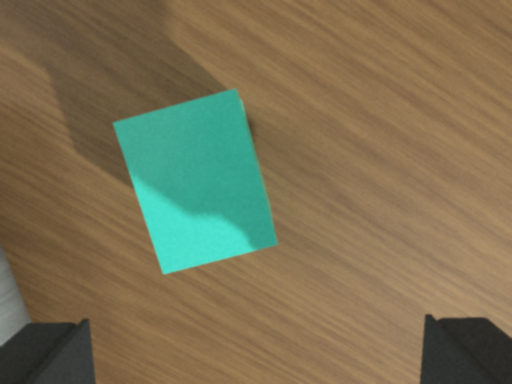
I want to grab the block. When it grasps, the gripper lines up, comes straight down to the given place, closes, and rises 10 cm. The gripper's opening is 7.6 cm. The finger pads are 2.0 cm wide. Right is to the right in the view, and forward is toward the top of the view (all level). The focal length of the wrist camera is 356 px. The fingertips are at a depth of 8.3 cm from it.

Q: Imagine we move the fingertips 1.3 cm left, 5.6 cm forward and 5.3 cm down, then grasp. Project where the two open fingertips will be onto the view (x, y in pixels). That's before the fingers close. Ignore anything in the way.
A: (110, 118) and (327, 115)

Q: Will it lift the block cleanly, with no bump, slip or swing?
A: Yes.
